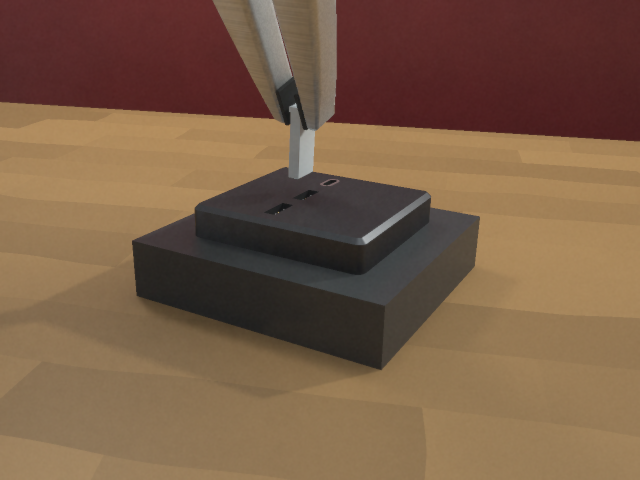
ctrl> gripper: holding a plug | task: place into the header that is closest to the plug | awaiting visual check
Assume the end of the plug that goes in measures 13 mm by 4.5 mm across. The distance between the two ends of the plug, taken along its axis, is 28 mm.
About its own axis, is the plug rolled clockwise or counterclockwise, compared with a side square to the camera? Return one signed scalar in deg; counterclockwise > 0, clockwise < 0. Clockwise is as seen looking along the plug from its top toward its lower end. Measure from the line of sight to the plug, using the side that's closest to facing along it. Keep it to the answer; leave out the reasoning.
-27

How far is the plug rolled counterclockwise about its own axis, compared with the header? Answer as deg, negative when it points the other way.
3

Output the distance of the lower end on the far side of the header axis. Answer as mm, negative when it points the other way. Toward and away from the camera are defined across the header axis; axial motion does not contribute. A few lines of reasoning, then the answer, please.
Lower end at (300, 174), header at (305, 194)
Gap along the axis ≈ 8.2 mm
Pushed straight in, it lands at (300, 194)
Its miss has a component of 0.4 px to the far side
Scale that way ≈ 0.76 px/mm
Offset = 0.4 / 0.76 = 0.5 mm
Answer: 0.5

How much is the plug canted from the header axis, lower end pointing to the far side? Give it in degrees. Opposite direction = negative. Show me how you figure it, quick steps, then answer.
If it were straight, the plug would be seen about 74° from end-on
It's seen about 73° from end-on
Its top leans 74 - 73 = 1° to the near side, so its lower end points to the far side
Answer: 1

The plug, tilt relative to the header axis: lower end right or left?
left

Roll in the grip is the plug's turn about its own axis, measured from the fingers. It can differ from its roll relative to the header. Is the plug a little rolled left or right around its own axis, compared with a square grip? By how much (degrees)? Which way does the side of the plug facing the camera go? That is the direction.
12° right
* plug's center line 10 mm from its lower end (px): (301, 150)
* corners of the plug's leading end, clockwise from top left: (287, 177), (303, 169), (313, 171), (298, 179)
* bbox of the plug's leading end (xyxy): [287, 169, 313, 179]
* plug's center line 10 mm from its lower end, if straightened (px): (301, 150)
